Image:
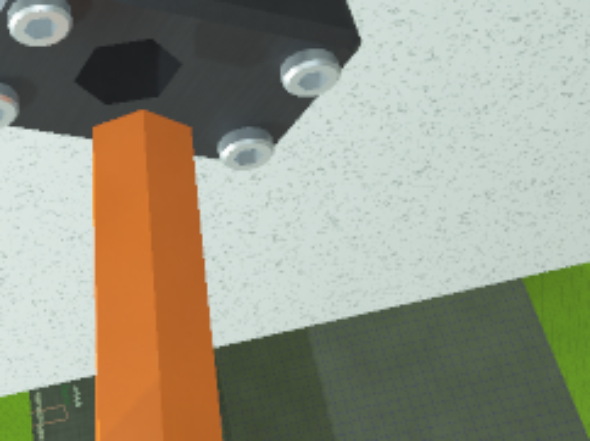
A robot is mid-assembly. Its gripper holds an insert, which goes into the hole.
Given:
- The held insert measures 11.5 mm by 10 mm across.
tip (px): (140, 142)
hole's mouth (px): (128, 72)
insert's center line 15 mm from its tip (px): (148, 274)
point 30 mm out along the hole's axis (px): (174, 340)
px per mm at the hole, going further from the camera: 5.6
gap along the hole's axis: 9.0 mm
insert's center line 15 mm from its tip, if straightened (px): (164, 278)
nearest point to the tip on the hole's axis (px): (140, 142)
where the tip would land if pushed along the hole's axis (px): (128, 72)
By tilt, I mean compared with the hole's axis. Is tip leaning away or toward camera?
away
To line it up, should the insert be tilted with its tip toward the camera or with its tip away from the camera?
Tilt it 4° with its tip toward the camera.
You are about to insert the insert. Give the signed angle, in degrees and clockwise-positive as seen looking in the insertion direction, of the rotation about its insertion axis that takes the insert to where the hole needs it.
+23°
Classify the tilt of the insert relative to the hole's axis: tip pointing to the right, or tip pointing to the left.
right
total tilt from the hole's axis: 6 degrees
